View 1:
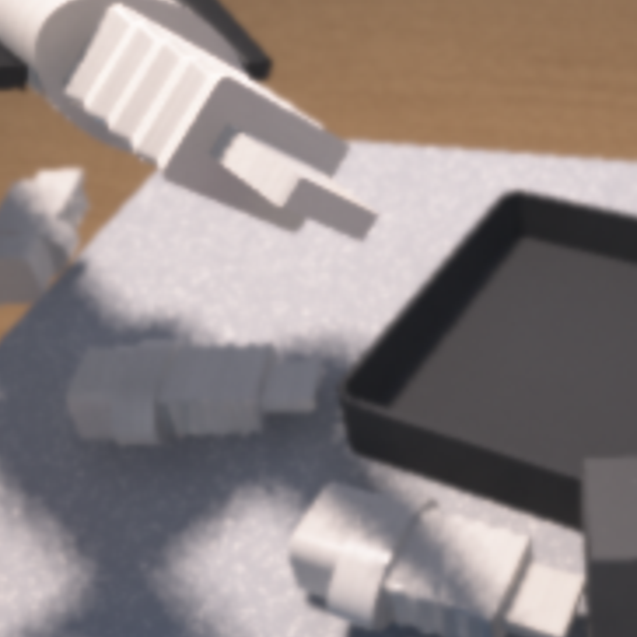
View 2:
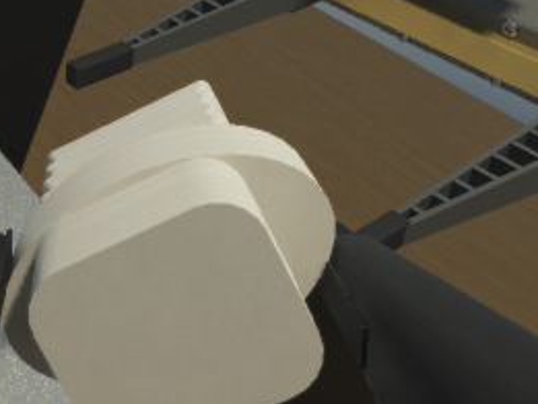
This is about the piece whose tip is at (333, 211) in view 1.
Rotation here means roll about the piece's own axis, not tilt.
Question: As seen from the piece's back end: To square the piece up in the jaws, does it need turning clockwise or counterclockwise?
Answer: Clockwise
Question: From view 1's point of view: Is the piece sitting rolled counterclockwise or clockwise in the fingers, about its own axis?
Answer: Clockwise
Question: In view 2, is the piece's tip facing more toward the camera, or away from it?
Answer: Away
